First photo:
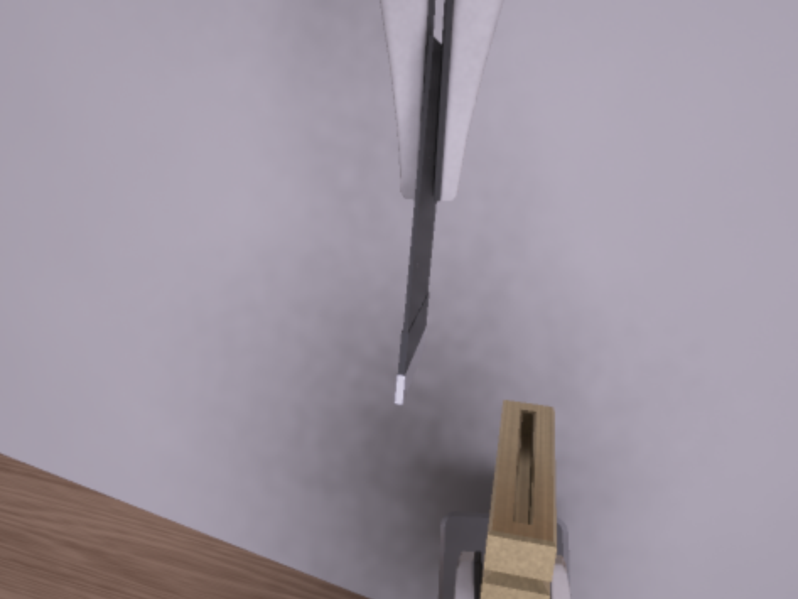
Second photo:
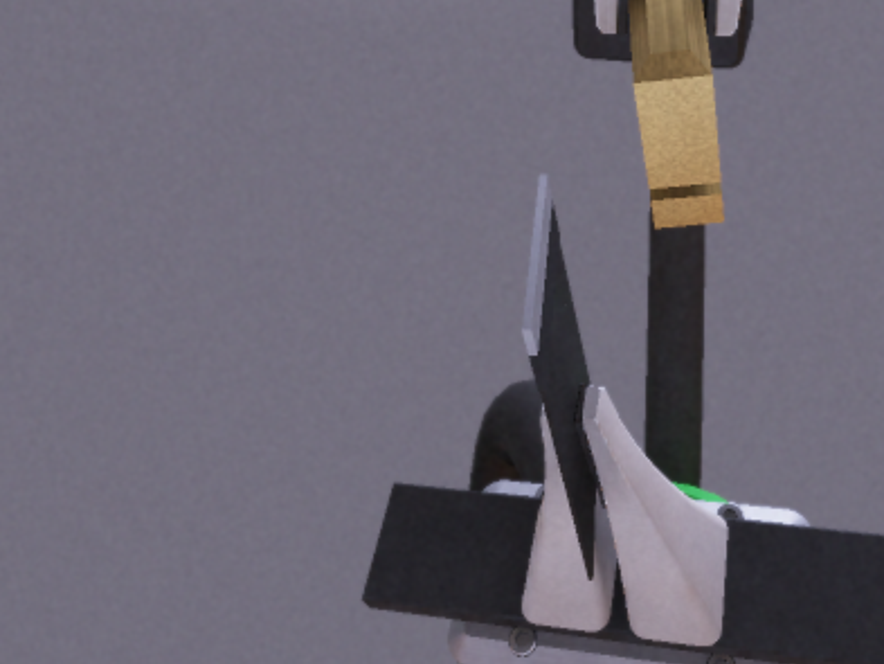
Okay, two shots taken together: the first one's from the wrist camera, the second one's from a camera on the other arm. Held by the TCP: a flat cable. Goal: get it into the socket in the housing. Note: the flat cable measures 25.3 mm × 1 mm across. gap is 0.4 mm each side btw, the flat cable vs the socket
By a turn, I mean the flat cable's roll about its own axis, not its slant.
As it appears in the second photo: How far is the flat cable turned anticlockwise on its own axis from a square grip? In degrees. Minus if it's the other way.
8

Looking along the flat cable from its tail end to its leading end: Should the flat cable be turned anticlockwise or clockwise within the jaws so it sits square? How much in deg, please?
anticlockwise, 8°

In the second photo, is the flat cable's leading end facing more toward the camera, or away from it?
toward
